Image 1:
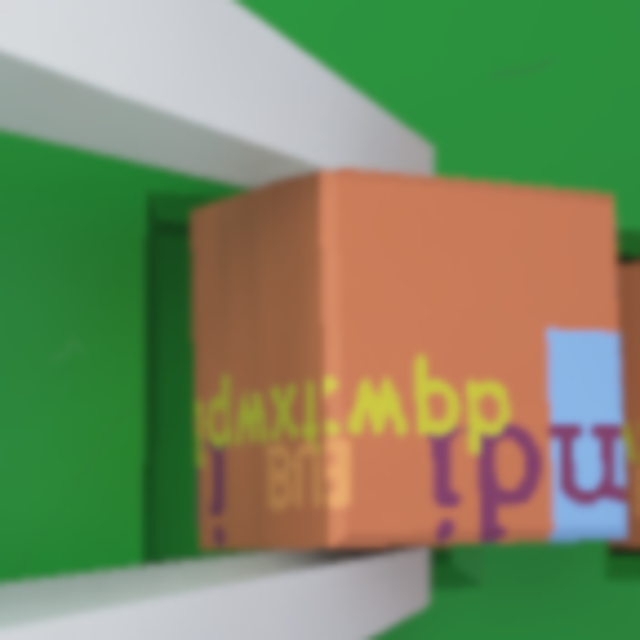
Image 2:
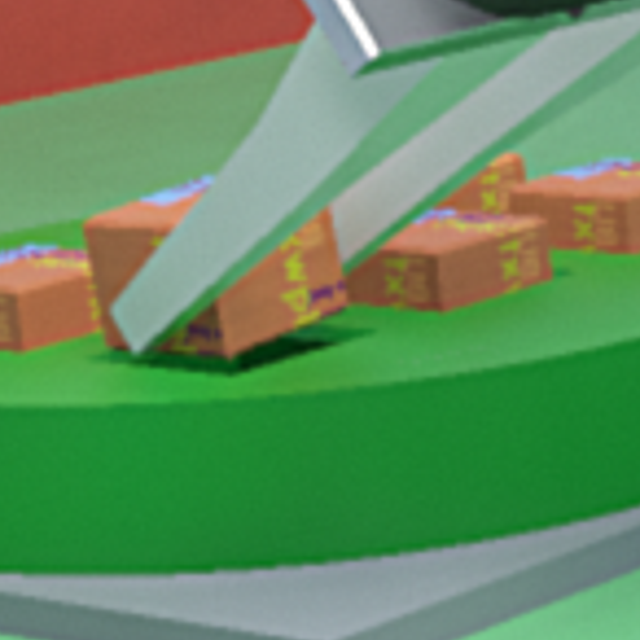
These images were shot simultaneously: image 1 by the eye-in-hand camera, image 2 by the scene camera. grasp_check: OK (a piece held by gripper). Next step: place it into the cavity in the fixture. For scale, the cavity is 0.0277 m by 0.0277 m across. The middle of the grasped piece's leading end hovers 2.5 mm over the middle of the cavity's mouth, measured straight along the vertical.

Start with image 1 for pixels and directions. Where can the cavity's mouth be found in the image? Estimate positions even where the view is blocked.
(324, 400)
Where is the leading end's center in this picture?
(334, 384)
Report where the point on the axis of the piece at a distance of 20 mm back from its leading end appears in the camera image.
(485, 359)
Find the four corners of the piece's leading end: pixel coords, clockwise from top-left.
(196, 225), (452, 245), (462, 530), (203, 538)
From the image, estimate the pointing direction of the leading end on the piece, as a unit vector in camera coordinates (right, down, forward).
[-0.53, 0.07, 0.84]
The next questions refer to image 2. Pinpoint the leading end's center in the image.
(228, 331)
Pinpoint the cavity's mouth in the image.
(233, 345)
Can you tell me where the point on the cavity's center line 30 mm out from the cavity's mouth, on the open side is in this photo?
(212, 148)
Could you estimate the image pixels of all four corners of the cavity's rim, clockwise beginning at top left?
(100, 357), (234, 319), (364, 332), (232, 372)
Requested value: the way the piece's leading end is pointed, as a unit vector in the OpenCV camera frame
[0.13, 0.96, 0.26]
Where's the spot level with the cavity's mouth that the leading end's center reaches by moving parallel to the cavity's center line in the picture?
(229, 347)
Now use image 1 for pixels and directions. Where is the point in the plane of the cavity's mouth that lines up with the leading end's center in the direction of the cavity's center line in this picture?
(319, 384)
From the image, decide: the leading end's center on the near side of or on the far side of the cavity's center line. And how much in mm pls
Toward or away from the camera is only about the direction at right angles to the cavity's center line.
near side, 0.4 mm
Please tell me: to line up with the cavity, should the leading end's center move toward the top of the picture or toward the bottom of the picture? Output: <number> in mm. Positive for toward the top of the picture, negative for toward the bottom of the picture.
-1.3
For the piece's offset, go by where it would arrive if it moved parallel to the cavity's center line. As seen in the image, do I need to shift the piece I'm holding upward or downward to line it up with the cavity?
downward
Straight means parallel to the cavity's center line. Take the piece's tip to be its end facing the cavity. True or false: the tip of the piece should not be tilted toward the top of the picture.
False
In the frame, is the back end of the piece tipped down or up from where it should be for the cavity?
up
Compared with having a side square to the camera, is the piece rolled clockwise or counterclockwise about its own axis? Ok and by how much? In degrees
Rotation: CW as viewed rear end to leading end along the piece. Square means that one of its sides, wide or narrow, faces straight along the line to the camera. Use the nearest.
clockwise, 9°
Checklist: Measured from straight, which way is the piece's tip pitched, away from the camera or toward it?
The tip is pitched 2° toward the camera.
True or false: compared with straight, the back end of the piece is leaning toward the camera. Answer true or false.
false
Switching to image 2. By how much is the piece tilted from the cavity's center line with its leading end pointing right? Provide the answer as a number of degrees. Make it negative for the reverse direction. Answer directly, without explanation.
4
